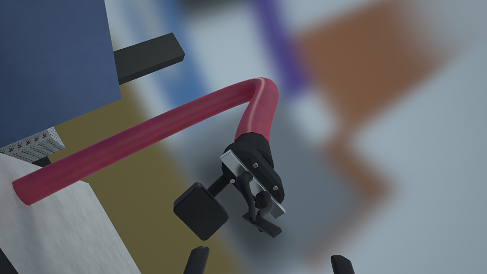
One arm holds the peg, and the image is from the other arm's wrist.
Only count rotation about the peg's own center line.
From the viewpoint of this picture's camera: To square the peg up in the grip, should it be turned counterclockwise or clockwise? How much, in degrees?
17° counterclockwise
